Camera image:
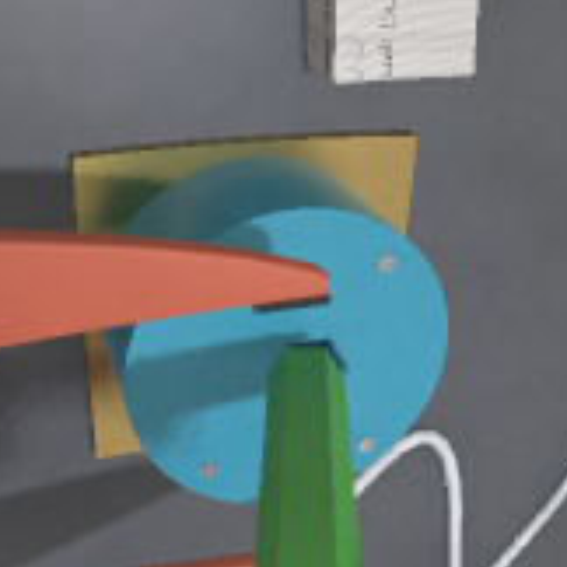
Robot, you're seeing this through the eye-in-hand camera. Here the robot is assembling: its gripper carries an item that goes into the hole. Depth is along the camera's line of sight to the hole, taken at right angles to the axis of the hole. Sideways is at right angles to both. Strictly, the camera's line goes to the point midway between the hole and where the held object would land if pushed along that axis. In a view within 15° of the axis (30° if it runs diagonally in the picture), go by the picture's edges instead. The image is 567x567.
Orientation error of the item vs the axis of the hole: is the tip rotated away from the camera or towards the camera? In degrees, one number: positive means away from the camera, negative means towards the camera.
17
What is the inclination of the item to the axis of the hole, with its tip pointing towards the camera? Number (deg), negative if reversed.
-17
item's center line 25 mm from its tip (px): (306, 426)
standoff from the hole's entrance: 11 mm
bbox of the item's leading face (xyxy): [274, 350, 338, 403]
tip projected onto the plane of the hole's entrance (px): (291, 354)
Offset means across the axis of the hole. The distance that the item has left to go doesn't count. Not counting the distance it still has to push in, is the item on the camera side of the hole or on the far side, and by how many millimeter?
On the camera side, 8 mm.
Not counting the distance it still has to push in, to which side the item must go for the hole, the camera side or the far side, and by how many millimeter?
To the far side, 8 mm.
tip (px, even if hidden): (306, 377)
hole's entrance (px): (307, 375)
